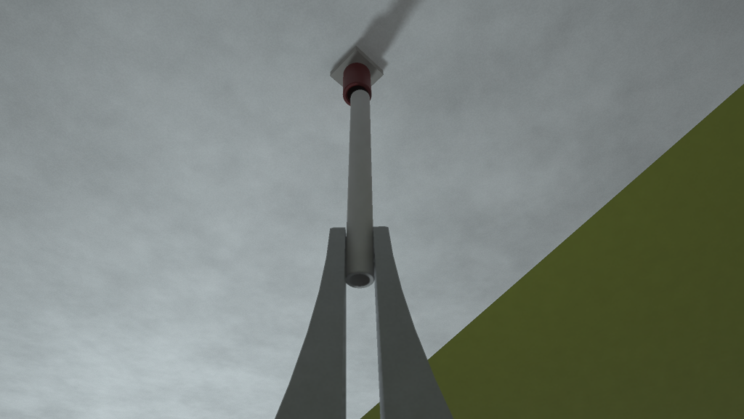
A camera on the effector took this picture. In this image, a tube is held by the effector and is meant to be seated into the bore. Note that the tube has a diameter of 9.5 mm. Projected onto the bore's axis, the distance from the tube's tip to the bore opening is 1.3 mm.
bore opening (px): [357, 95]
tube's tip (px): [360, 98]
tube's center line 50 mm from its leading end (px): [360, 162]
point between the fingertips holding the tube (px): [359, 233]
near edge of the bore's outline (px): [356, 86]
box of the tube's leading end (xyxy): [350, 89, 369, 106]
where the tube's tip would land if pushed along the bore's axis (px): [360, 97]
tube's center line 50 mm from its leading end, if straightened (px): [362, 161]

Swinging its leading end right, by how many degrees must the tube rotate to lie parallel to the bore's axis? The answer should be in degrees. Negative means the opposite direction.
-1

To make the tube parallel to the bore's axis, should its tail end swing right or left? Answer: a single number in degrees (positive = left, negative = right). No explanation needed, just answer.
-1

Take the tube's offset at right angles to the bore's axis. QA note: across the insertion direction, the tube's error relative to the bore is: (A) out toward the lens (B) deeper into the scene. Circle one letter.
B
